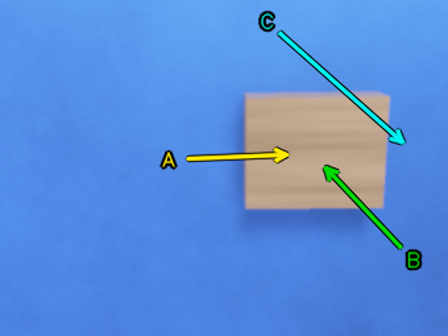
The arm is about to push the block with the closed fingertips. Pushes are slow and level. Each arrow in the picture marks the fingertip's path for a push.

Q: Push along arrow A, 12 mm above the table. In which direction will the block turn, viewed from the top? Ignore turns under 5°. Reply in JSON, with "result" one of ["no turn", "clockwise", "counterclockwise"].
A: {"result": "no turn"}
